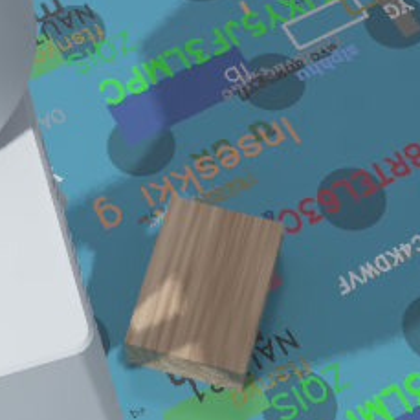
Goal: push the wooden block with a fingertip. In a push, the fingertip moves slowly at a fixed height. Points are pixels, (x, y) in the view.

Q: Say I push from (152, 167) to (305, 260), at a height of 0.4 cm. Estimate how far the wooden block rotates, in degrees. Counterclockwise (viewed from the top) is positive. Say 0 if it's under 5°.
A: -16

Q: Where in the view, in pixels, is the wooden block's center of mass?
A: (206, 293)
